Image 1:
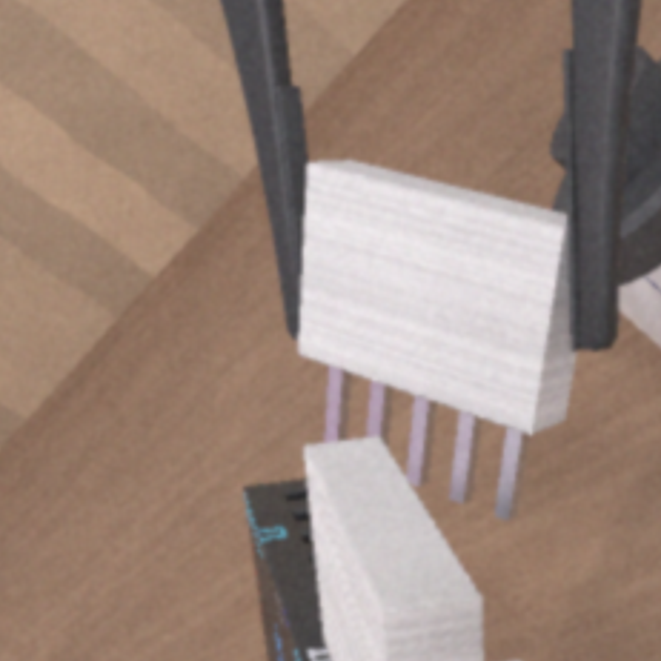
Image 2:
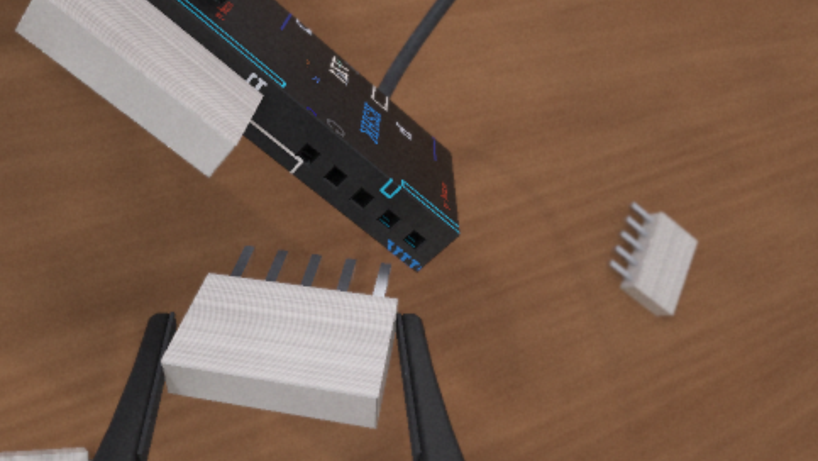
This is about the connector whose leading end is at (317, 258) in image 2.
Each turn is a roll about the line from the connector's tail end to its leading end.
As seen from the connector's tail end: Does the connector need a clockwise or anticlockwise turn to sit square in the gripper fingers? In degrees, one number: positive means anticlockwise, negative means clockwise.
-2

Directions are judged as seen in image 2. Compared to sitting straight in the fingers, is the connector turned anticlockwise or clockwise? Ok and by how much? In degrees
anticlockwise, 2°

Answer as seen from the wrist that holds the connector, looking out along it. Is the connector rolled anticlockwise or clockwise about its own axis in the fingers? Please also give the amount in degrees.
anticlockwise, 2°
